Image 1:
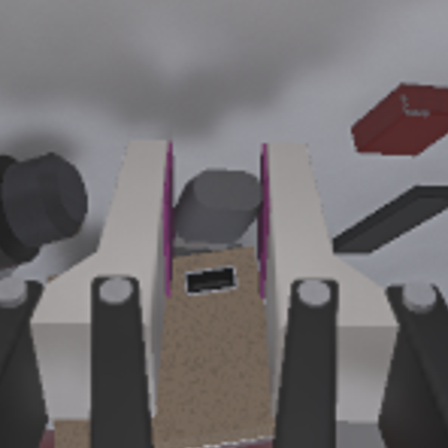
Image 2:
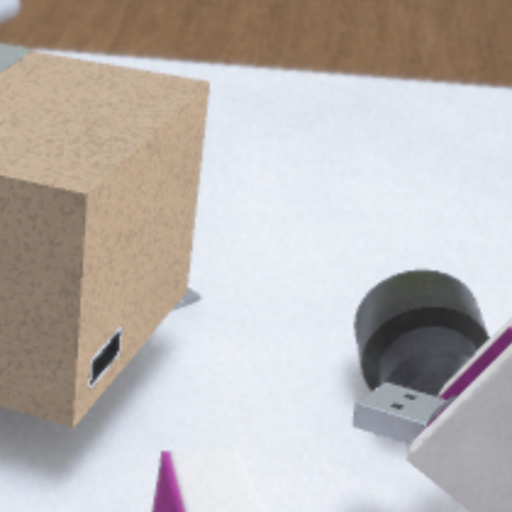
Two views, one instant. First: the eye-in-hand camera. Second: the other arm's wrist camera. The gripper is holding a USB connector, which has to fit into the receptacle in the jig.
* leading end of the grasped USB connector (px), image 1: (198, 238)
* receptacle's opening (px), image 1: (210, 280)
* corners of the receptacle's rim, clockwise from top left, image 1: (185, 274), (232, 267), (235, 286), (188, 293)
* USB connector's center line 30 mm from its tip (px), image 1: (226, 193)
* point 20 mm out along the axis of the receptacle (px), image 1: (210, 258)
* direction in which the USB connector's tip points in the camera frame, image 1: [-0.20, 0.42, 0.89]
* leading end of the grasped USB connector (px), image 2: (368, 403)
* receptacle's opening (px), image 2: (105, 357)
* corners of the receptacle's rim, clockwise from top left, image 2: (120, 328), (118, 353), (90, 386), (91, 361)
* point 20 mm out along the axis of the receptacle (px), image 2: (211, 386)
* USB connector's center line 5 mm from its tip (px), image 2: (397, 412)
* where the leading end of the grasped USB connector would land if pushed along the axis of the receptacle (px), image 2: (113, 336)
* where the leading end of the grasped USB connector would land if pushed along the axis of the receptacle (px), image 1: (200, 292)
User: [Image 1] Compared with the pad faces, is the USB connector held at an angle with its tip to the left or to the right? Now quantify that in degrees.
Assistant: left, 10.8°
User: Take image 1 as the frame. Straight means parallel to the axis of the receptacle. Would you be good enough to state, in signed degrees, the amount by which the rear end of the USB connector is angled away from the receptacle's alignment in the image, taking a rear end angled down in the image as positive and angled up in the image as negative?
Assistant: +2.3°
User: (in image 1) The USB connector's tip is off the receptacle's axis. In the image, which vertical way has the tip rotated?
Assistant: Up
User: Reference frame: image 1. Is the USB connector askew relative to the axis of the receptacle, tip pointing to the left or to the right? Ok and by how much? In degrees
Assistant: left, 10.7°
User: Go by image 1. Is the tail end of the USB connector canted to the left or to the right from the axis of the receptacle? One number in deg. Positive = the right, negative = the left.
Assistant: 10.7
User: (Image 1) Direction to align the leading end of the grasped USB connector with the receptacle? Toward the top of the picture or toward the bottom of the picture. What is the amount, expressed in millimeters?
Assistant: up, 3.3 mm
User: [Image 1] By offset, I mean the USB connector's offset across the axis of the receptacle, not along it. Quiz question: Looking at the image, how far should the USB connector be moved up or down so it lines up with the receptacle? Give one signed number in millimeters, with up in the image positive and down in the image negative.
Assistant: +3.3 mm
